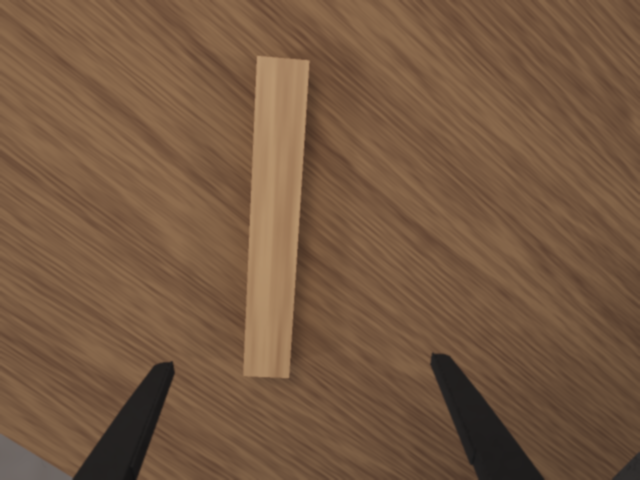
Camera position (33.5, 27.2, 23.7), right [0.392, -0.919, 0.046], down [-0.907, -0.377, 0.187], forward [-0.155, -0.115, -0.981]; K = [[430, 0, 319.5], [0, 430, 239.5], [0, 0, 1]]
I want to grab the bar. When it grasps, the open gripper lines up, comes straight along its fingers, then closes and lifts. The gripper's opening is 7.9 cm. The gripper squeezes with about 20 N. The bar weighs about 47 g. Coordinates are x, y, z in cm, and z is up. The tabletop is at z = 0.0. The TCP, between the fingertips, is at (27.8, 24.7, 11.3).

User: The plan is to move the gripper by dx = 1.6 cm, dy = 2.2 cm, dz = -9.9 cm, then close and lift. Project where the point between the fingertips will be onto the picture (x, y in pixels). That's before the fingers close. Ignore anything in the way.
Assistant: (274, 233)

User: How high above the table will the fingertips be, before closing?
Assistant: 1.5 cm

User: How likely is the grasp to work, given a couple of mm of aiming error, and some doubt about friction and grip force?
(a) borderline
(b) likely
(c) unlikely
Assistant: b

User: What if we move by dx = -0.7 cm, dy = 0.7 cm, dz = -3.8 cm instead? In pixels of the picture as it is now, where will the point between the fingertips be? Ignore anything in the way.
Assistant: (279, 327)

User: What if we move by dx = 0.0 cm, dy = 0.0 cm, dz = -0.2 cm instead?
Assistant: (304, 360)

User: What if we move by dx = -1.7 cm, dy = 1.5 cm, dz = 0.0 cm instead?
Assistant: (239, 394)

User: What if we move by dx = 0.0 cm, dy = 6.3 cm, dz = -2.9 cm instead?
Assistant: (140, 263)

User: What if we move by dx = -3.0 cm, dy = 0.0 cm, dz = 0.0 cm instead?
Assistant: (267, 444)

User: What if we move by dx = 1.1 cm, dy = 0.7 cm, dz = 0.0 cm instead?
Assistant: (296, 324)

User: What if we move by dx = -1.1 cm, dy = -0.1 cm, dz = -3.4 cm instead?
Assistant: (294, 347)

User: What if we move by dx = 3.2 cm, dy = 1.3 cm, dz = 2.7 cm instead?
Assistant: (307, 279)
